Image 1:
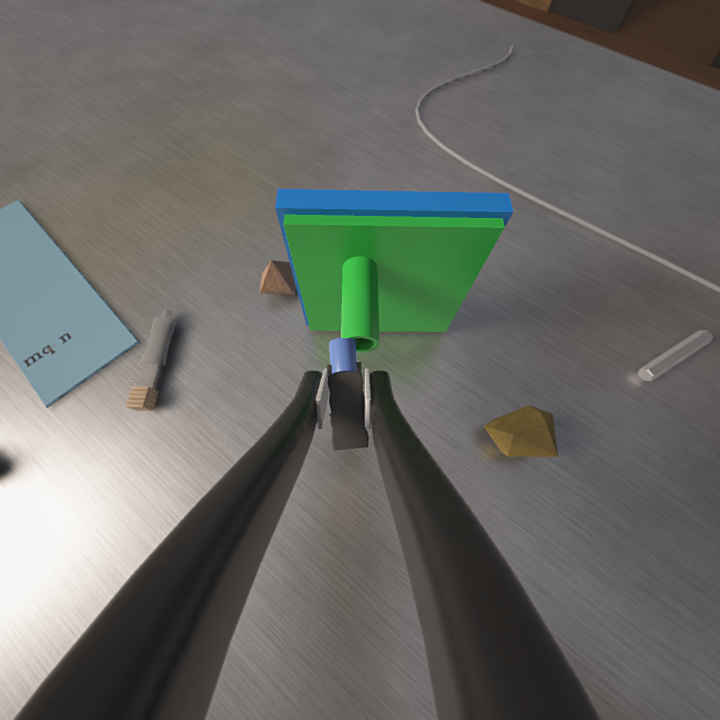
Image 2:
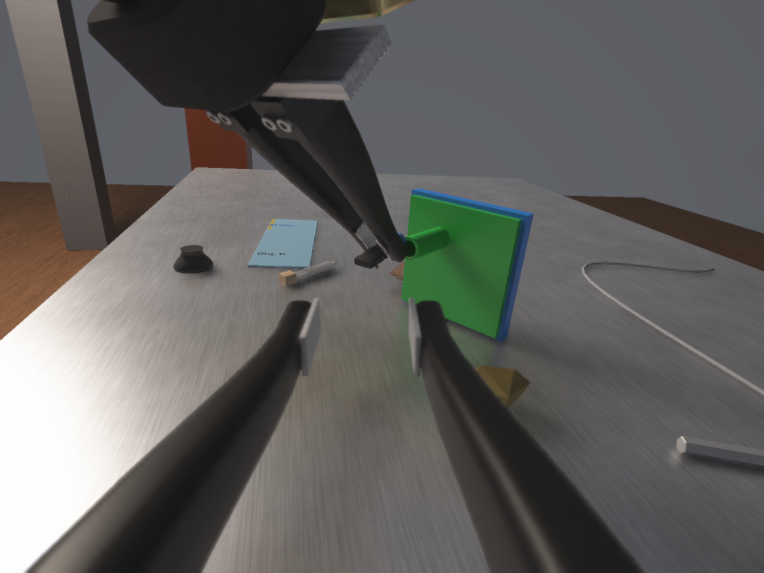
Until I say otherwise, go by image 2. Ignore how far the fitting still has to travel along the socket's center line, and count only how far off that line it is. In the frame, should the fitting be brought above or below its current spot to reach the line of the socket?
Below

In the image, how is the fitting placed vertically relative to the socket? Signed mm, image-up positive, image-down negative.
+6.8 mm

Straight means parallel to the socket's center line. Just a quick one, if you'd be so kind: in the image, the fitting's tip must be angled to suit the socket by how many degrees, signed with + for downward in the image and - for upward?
+10°

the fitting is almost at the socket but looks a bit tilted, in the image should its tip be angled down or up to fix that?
its tip should be angled down.

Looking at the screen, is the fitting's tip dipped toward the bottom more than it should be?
No

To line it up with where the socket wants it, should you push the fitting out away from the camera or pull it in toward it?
Pull in
